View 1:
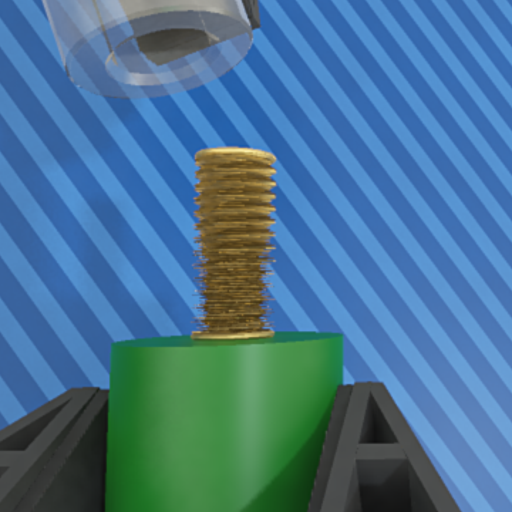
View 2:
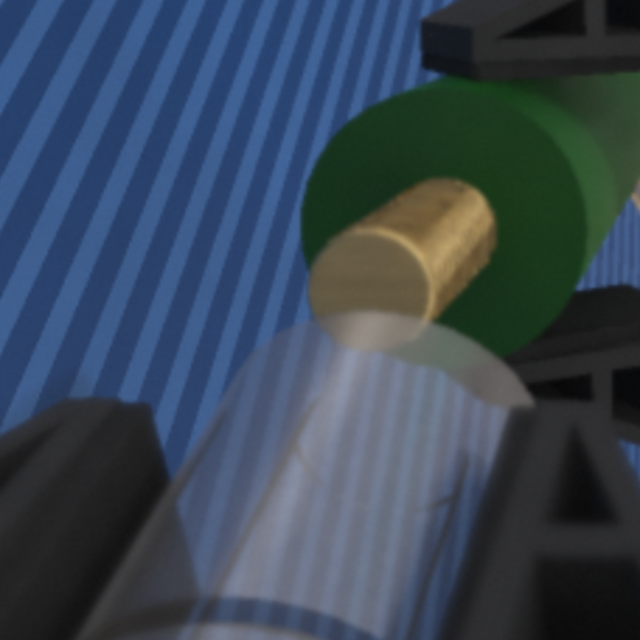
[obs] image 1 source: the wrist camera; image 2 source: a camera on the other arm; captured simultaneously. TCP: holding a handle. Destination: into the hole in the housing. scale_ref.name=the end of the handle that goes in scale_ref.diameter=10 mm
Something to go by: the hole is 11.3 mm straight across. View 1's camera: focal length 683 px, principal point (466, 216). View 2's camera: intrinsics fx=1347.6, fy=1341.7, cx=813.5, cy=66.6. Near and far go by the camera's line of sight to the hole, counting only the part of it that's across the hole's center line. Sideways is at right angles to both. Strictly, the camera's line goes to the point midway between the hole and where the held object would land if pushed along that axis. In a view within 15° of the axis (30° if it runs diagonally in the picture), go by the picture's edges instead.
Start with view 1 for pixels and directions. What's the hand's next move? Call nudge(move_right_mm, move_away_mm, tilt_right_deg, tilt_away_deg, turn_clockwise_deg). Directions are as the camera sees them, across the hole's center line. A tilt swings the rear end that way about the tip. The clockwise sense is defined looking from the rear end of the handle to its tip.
nudge(-4.0, -3.8, 19, -7, 0)
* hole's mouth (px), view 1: (165, 58)
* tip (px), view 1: (236, 154)
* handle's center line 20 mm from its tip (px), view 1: (233, 316)
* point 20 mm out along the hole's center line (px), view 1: (219, 210)
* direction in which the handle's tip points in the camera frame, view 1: [-0.02, -0.99, 0.11]
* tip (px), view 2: (369, 292)
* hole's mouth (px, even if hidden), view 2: (388, 437)
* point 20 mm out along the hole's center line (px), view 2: (458, 269)
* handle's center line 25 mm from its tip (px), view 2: (450, 223)
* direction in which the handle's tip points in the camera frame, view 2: [0.02, 0.09, -1.00]
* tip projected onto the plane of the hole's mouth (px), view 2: (312, 403)
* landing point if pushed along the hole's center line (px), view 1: (203, 63)
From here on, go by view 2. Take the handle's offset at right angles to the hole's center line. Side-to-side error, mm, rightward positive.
-5.5 mm
